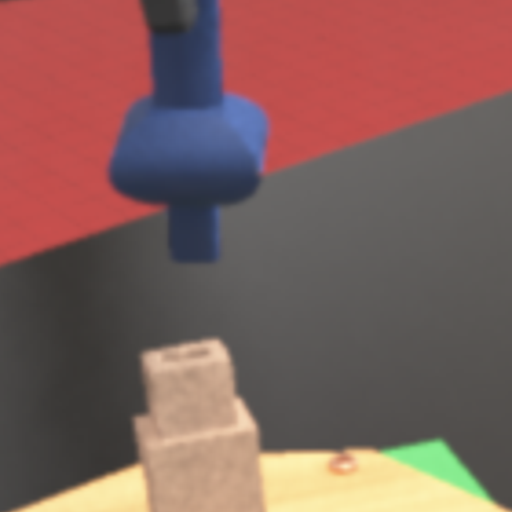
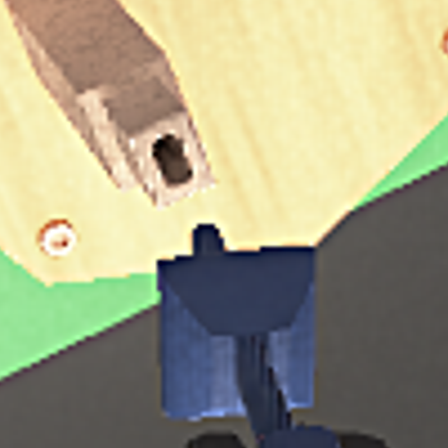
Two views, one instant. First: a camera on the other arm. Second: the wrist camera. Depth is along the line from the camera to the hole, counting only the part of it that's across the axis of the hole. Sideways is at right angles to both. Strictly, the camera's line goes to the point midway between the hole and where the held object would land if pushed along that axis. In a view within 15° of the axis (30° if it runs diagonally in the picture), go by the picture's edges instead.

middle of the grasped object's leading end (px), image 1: (195, 257)
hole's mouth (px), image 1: (184, 354)
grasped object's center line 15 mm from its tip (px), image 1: (190, 147)
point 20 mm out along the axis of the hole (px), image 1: (164, 208)
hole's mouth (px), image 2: (173, 161)
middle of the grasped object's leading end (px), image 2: (204, 247)
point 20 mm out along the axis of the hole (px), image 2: (240, 245)
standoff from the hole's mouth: 13.8 mm
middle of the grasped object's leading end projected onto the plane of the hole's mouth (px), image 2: (160, 190)
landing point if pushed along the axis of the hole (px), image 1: (208, 357)

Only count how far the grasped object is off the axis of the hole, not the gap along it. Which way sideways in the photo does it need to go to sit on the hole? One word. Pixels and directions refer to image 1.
left

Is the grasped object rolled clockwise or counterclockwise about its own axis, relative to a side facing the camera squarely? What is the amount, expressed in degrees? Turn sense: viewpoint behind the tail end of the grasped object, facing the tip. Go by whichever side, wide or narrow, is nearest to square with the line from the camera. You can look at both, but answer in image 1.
Hard to tell from this view: probably between 23.0° clockwise and 11.0° counterclockwise. A closer look or another angle would help.

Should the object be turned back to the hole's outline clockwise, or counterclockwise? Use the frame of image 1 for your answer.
counterclockwise

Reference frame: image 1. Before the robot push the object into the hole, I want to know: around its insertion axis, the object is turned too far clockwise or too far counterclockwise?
Too far clockwise

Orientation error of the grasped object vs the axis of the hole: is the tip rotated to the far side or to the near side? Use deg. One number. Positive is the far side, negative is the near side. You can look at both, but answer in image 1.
9.5

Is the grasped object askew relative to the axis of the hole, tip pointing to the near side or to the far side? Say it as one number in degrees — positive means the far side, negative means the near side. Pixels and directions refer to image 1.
9.5

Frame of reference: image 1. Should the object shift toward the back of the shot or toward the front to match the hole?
Toward the back
